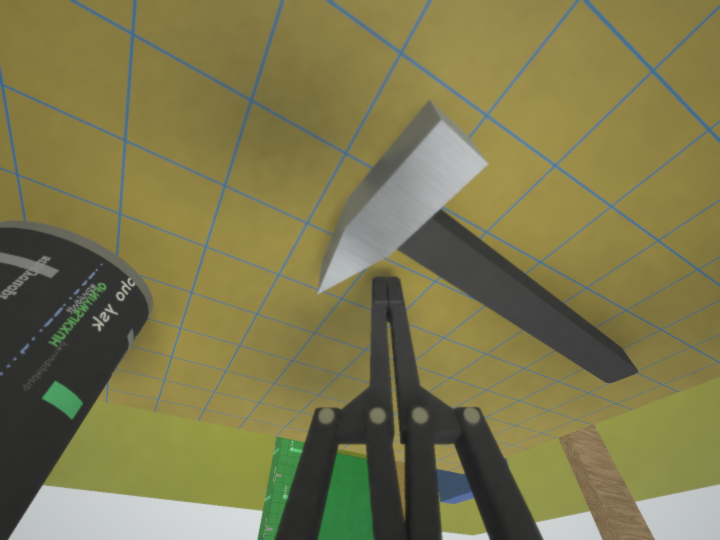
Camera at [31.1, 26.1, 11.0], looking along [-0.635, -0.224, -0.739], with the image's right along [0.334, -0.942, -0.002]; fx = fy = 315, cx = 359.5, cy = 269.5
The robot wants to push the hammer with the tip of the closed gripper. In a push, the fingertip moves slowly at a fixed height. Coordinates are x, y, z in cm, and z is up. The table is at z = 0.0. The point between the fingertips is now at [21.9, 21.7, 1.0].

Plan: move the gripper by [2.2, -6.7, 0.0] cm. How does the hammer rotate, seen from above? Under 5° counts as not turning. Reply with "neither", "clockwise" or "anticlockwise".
anticlockwise

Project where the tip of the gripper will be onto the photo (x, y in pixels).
[540, 289]

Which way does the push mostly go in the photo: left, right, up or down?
right

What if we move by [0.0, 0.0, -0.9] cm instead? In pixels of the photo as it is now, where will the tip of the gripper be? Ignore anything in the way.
[384, 273]
